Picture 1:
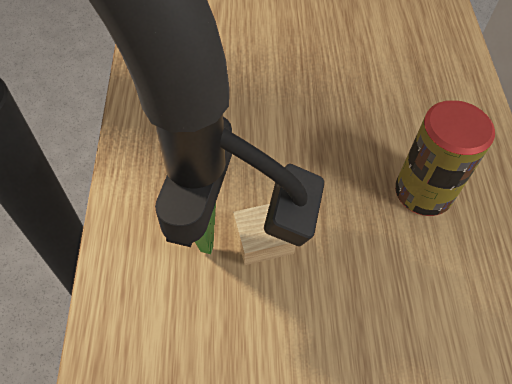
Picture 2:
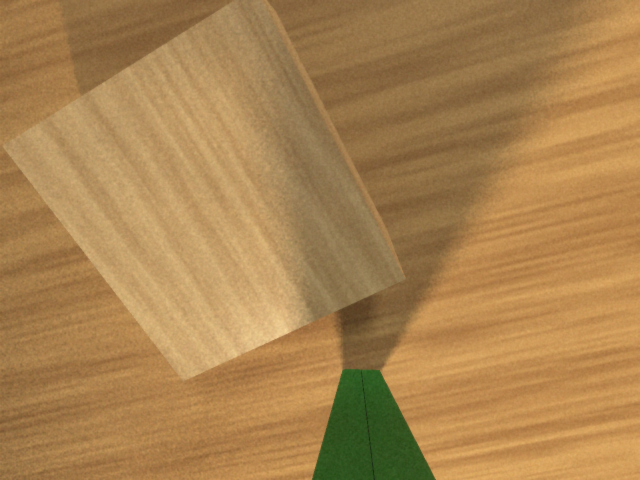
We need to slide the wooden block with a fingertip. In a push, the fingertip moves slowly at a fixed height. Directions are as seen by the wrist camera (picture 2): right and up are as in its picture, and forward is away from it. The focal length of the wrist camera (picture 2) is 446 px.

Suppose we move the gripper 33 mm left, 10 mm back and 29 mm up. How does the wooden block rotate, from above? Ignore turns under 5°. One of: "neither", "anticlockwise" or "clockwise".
clockwise
